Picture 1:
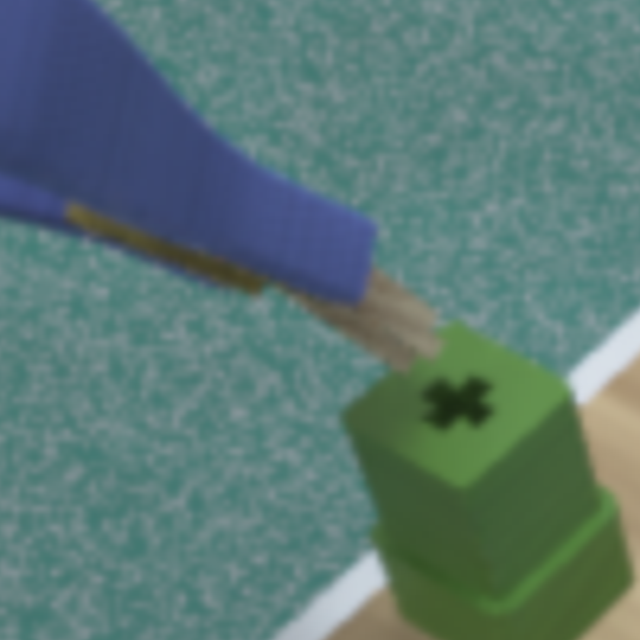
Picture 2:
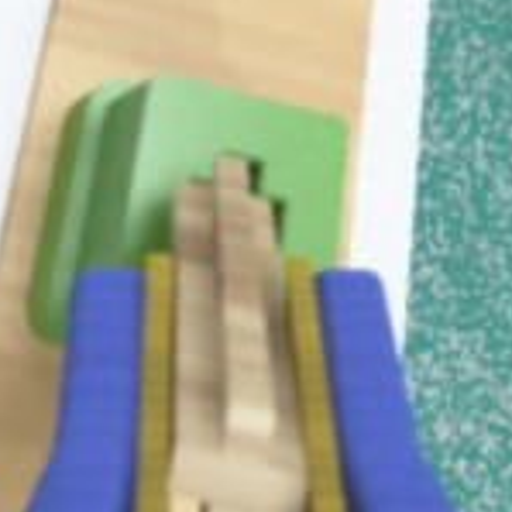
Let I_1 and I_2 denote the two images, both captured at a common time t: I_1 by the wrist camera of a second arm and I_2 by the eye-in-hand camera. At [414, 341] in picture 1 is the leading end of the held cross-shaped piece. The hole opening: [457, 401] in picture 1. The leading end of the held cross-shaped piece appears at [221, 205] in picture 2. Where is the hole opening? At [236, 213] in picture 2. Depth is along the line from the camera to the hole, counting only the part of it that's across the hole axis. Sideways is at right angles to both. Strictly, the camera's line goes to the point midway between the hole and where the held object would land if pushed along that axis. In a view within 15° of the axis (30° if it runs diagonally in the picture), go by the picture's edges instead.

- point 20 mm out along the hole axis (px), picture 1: [419, 280]
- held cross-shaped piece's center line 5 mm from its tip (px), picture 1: [388, 322]
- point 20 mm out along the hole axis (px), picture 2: [301, 200]
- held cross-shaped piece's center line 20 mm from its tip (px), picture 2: [227, 313]
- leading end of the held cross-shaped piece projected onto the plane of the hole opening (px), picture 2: [197, 211]
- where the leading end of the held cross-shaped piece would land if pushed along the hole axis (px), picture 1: [431, 391]
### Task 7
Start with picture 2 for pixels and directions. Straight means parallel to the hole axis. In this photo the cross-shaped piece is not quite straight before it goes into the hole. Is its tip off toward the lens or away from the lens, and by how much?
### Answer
Away from the lens, 19°
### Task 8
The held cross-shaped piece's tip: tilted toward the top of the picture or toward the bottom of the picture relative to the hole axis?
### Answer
up
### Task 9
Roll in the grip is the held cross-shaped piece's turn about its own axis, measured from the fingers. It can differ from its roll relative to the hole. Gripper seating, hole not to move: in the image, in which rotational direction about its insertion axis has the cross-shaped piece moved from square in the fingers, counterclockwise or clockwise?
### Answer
Clockwise
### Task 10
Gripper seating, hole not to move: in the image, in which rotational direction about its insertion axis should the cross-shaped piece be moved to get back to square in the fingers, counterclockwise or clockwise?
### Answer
Counterclockwise
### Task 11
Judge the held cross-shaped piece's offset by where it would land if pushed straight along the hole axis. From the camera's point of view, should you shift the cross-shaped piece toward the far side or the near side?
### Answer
The far side
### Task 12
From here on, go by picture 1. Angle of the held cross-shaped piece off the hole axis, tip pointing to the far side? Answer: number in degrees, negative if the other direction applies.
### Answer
9
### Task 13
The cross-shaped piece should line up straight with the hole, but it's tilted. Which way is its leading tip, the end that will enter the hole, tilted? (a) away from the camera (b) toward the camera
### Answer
a
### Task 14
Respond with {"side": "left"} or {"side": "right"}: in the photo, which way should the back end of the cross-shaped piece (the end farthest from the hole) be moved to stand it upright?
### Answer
{"side": "right"}
